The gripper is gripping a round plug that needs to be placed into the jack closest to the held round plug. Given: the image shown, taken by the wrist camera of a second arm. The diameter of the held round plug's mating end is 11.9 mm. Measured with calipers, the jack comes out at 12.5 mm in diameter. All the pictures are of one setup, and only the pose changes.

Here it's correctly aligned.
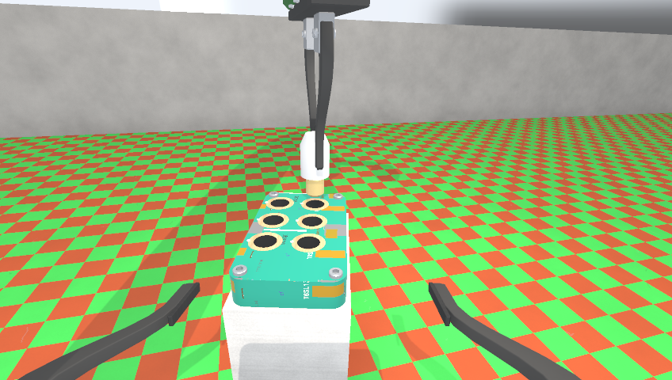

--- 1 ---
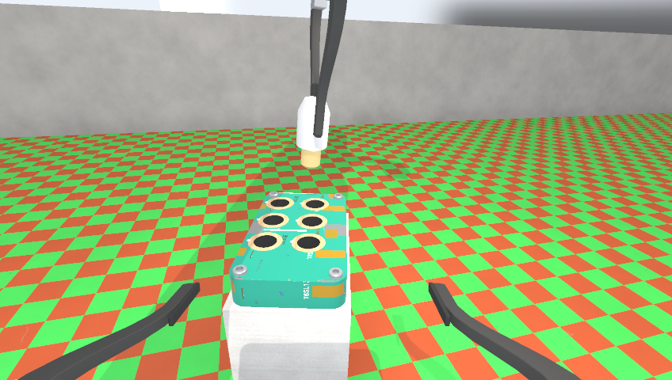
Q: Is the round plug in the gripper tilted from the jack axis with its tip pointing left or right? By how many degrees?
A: Left, 4.3 degrees
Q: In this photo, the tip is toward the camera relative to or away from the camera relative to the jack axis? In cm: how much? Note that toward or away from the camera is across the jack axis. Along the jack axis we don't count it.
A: Toward, 0.6 cm
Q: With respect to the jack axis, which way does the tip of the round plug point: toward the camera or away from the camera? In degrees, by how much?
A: Away, 5.7 degrees
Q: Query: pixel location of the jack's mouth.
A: [315, 204]
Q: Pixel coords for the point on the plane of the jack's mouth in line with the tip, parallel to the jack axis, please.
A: [310, 208]
